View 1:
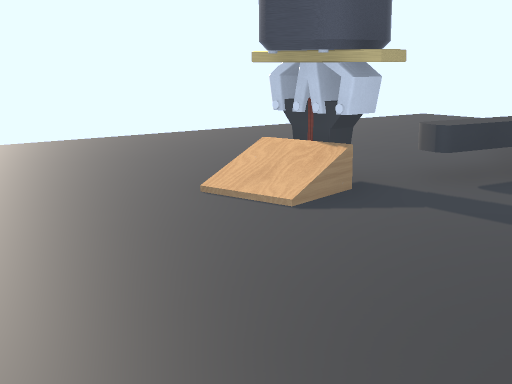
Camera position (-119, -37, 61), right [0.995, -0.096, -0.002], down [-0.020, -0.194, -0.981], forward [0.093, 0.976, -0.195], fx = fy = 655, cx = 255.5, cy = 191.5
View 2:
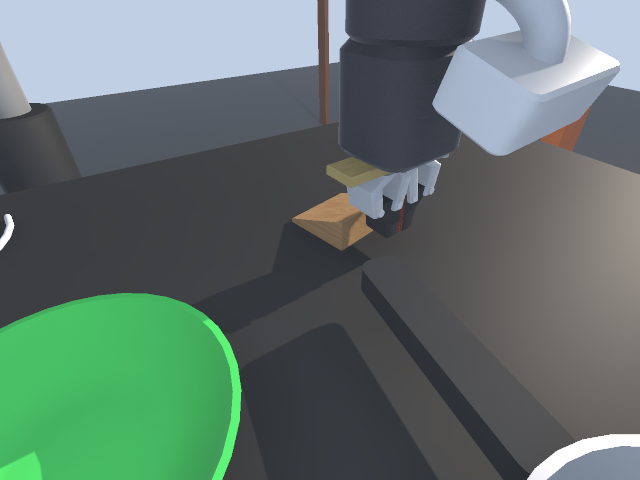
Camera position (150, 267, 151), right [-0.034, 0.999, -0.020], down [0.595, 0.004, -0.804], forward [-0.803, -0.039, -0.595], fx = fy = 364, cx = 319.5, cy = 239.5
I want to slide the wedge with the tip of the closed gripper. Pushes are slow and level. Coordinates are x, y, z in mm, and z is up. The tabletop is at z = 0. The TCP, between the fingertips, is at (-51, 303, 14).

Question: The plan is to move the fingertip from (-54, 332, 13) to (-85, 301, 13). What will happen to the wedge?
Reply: It slides, and turns counterclockwise by about 25° (seen from above).

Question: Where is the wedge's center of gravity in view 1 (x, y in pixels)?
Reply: (284, 172)
